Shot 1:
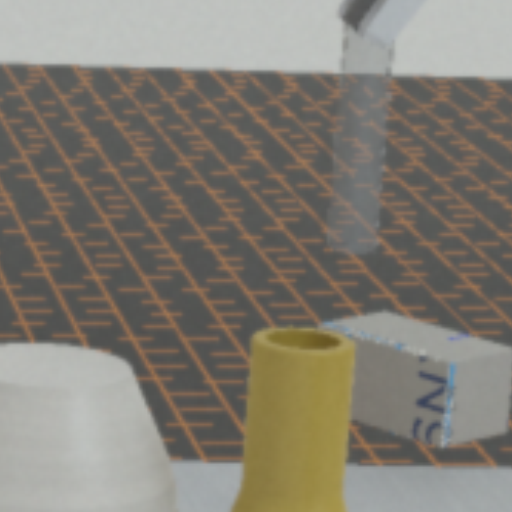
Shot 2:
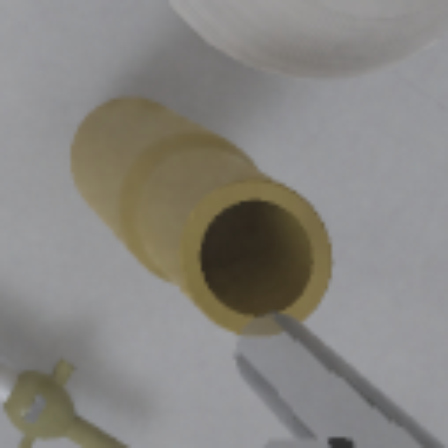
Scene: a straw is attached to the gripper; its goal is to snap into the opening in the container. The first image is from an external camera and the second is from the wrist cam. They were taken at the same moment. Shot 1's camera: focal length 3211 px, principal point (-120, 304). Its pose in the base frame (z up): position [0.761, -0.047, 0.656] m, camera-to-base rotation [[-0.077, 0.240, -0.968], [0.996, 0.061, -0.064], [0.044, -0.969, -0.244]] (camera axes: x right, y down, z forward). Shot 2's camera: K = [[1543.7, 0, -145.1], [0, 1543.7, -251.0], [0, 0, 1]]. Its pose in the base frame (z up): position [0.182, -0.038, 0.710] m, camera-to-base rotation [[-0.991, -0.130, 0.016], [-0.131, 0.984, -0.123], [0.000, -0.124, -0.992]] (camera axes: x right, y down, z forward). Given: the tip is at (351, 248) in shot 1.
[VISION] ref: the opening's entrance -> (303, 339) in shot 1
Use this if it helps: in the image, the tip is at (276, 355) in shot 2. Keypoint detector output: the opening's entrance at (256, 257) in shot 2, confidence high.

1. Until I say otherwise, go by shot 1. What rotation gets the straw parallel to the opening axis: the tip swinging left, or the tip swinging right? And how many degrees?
0 deg
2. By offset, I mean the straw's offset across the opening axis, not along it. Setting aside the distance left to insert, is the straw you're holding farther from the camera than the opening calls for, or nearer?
Nearer
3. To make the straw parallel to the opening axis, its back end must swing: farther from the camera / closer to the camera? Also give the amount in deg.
0 deg
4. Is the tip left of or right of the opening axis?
Right
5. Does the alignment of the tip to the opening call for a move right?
No
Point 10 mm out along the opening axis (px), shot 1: (307, 292)
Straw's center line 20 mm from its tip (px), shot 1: (359, 151)
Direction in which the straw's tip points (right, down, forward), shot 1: [-0.04, 0.97, 0.24]
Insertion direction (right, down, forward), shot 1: [-0.04, 0.97, 0.24]
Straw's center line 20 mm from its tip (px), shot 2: (325, 403)
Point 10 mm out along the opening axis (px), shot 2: (276, 273)
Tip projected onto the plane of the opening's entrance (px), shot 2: (235, 315)
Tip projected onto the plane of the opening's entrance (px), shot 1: (343, 344)
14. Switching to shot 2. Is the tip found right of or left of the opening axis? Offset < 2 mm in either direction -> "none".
Left
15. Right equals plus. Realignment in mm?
3 mm
